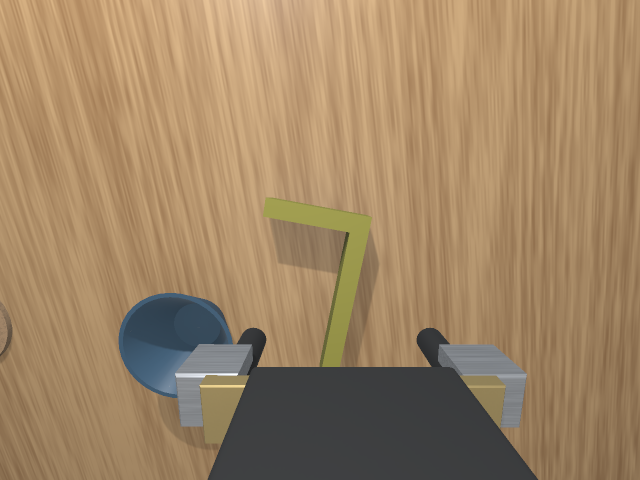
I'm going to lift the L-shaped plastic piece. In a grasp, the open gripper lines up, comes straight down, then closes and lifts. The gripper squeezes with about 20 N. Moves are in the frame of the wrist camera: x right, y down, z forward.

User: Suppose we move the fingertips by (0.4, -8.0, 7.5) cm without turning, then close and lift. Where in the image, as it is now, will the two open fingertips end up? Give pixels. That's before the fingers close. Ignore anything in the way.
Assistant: (289, 207) and (386, 206)

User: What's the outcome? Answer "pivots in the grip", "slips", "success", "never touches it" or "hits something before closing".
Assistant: hits something before closing

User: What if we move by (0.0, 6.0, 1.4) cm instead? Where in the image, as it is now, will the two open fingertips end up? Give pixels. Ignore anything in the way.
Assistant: (271, 430) and (406, 430)

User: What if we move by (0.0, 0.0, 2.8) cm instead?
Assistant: (275, 321) and (399, 321)

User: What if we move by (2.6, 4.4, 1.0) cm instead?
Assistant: (316, 407) and (454, 408)

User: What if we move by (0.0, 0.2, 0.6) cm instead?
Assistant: (269, 336) and (411, 336)
